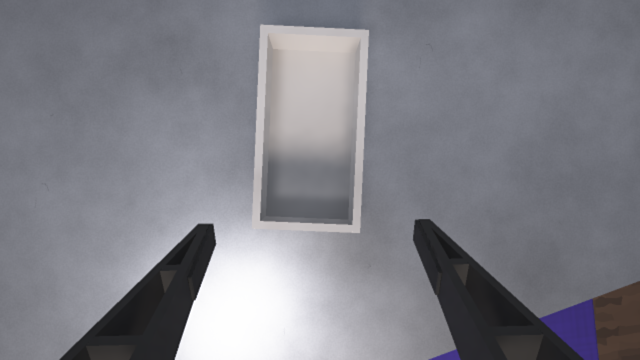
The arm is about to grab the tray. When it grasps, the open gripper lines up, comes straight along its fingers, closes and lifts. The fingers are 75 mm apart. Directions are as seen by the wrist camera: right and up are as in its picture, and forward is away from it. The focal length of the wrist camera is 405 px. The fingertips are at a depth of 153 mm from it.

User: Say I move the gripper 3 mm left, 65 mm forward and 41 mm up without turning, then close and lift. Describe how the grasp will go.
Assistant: It's held firmly, and lifts cleanly.

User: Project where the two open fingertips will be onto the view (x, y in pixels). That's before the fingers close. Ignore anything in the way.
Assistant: (241, 141) and (380, 139)

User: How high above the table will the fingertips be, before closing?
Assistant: 17 mm

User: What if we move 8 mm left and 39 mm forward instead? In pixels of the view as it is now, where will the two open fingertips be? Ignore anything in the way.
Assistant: (219, 222) and (378, 219)

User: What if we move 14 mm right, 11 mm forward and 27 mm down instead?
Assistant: (256, 296) and (440, 292)
